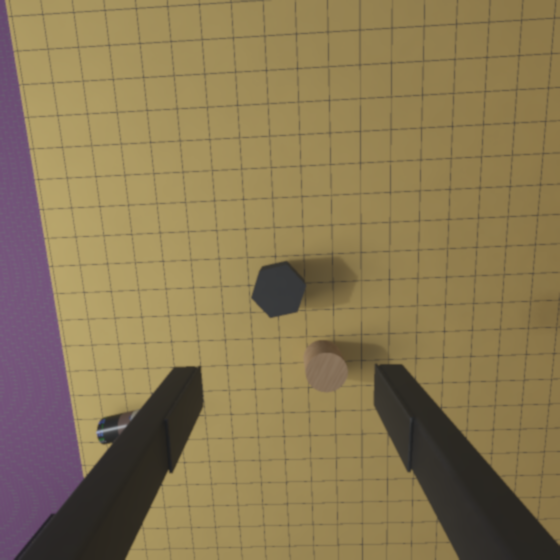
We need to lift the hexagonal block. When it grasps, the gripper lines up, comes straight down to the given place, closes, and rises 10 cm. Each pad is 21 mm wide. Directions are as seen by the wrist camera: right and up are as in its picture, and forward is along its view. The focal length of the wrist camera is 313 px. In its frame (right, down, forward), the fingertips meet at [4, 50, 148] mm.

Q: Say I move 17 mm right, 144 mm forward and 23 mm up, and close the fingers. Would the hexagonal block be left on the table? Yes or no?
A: Yes

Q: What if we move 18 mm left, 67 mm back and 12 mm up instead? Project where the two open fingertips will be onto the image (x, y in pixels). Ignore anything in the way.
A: [69, 424] and [380, 422]

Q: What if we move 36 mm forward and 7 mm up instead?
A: [217, 352] and [355, 351]

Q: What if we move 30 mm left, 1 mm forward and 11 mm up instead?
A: [140, 362] and [310, 360]

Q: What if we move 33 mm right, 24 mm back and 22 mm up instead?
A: [271, 351] and [476, 348]

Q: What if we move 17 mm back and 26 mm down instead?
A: [192, 459] and [385, 458]

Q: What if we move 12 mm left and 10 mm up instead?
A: [177, 364] and [348, 362]

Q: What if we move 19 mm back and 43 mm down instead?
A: [191, 505] and [387, 504]

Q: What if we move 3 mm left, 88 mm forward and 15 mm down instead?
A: [227, 365] and [334, 364]
